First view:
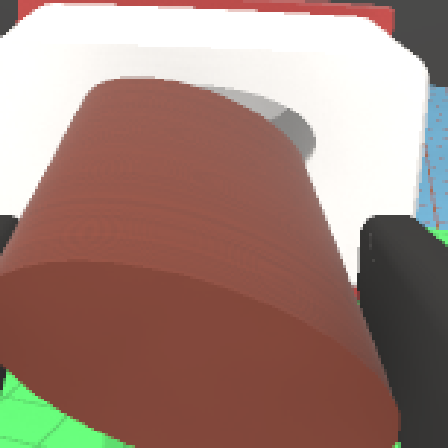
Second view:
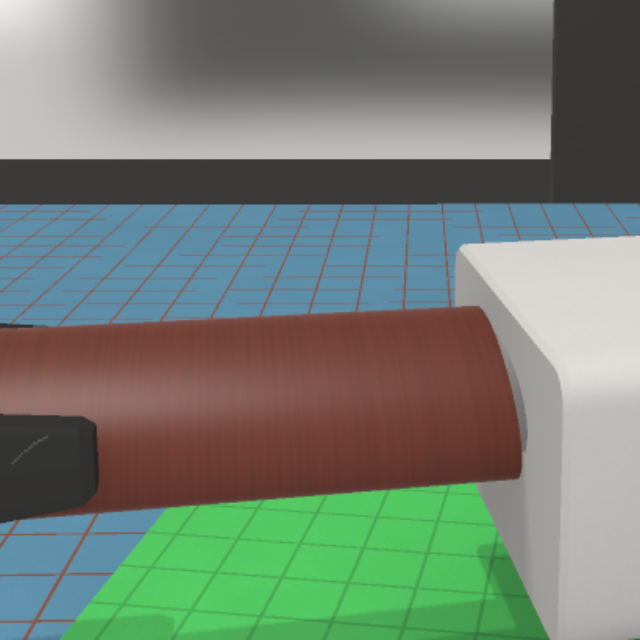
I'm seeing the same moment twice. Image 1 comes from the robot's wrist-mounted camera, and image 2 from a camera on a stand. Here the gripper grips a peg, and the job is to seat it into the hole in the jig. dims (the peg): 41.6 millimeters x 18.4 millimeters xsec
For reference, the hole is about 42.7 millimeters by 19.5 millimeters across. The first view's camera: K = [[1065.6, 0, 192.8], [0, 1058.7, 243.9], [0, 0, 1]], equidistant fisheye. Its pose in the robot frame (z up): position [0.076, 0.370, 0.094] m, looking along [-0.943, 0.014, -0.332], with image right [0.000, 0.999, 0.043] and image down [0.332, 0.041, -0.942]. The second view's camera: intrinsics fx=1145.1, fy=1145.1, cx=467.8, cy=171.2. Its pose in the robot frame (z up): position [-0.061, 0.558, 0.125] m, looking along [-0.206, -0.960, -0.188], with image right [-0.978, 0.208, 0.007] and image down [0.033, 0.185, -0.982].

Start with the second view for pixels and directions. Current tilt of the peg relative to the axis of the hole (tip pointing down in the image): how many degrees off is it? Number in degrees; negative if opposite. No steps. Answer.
0

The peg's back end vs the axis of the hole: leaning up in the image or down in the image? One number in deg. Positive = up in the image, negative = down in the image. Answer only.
0

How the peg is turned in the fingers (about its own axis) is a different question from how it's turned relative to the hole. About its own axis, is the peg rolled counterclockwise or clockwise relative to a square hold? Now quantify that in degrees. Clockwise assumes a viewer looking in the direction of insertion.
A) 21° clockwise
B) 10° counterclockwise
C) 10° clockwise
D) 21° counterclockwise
A

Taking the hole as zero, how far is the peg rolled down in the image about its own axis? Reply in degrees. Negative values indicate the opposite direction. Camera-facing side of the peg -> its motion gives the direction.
18
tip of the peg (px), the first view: (194, 139)
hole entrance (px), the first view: (195, 139)
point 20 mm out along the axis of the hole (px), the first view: (196, 169)
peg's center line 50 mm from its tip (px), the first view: (194, 227)
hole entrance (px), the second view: (496, 386)
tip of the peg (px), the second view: (494, 386)
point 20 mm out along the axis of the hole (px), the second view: (383, 395)
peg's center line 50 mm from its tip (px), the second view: (203, 405)
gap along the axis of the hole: 0.3 mm
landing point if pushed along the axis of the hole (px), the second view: (495, 386)
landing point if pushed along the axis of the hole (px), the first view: (194, 139)
